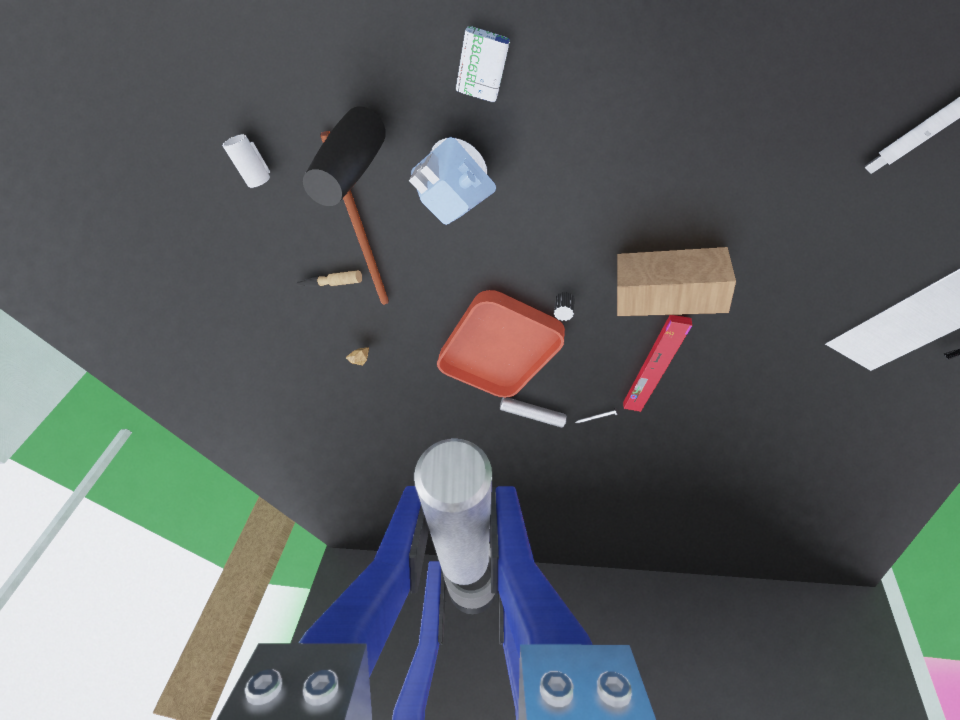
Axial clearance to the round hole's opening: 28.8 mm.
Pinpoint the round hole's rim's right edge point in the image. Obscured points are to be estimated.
(492, 566)
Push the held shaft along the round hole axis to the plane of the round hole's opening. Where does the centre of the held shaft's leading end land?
(466, 576)
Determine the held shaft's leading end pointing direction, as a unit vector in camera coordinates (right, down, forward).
[0.00, 0.58, 0.82]
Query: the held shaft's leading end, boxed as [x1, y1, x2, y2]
[444, 539, 484, 580]
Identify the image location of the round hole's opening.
(471, 566)
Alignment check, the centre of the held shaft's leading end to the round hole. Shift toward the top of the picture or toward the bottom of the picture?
Up
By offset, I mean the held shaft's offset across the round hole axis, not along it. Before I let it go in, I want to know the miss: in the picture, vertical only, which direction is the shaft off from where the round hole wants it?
Down
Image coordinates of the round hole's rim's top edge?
(471, 544)
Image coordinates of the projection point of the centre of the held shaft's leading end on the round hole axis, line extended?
(470, 548)
